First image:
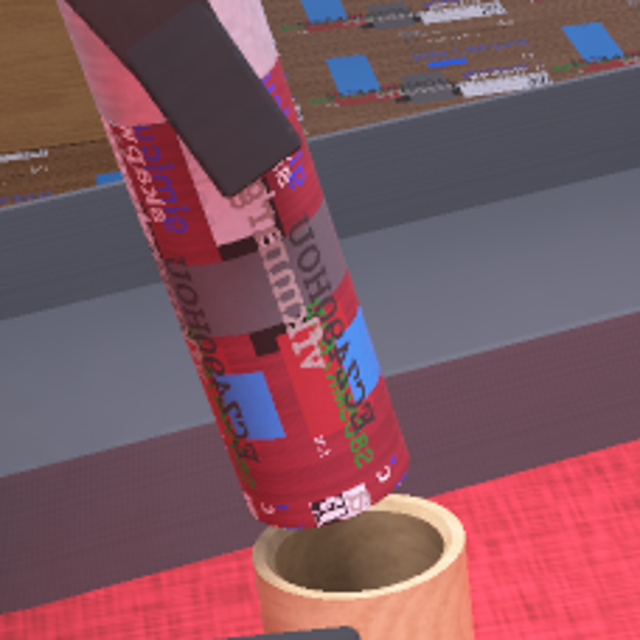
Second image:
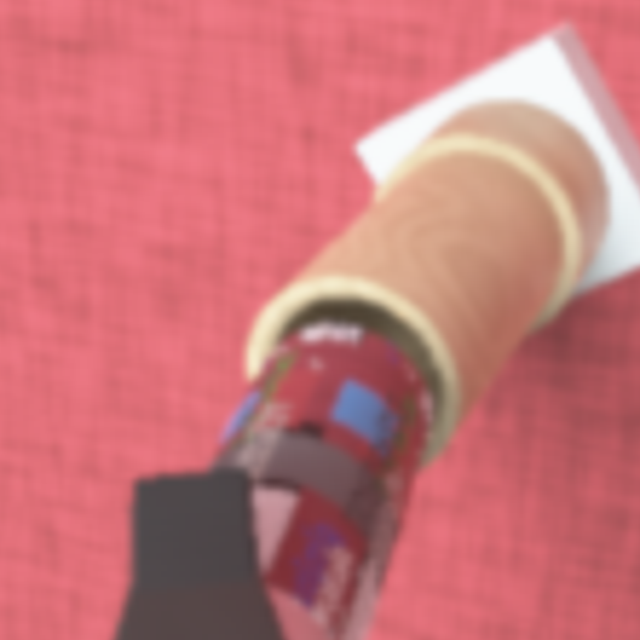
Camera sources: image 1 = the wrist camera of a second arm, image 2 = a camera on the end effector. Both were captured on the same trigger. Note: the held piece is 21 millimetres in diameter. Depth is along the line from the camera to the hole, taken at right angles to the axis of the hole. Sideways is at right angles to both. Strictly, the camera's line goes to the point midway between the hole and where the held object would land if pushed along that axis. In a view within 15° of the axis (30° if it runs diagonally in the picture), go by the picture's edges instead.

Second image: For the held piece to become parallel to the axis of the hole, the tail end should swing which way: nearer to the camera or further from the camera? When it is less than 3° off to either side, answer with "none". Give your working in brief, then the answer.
Tip at (341, 408)
30 mm back along its center line: (287, 539)
If it were straight, that would be at (233, 536)
The difference has a component of 29.5 px nearer to the camera
At about 7.75 px/mm, that's 29.5 / 7.75 = 3.8 mm
Its tail end leans asin(3.8 / 30) = 7° that way, so its tip points further from the camera
Final answer: Further
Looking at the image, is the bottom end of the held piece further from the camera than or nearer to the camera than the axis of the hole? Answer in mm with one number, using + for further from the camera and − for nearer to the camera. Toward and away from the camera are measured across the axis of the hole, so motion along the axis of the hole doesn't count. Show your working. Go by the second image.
The second image: tip at (341, 408), hole at (351, 383)
The first image: tip at (329, 482), hole at (358, 544)
Let g be the gap along the axis, d the offset away from the second image's camera, and s the offset to the right in the second image
s ≈ 1.0 mm
In the second image it looks 2.9 mm out along the axis: 0.55 g + 0.83 d = 2.9
In the first image it looks 8.1 mm out along the axis: 0.88 g + 0.42 d + 0.24 s = 8.1
Solving: g = 10.6 mm, d = -3.5 mm
Final answer: -3.5
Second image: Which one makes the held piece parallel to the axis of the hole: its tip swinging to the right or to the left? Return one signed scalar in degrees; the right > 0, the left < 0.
8
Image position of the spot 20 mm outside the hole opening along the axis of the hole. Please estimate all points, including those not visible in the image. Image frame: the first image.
(341, 403)
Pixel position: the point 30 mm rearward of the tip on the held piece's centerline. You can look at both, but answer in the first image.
(254, 270)
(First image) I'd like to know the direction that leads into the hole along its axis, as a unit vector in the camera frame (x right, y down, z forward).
[0.08, 0.83, 0.55]
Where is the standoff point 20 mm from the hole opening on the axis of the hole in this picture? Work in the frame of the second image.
(287, 458)
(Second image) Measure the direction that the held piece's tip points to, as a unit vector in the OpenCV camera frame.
[0.19, -0.44, 0.88]
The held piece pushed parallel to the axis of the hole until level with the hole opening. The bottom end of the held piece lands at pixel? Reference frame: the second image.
(374, 369)
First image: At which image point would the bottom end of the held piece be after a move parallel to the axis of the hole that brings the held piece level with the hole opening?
(338, 556)
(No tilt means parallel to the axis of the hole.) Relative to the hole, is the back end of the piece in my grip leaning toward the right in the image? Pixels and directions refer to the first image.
No
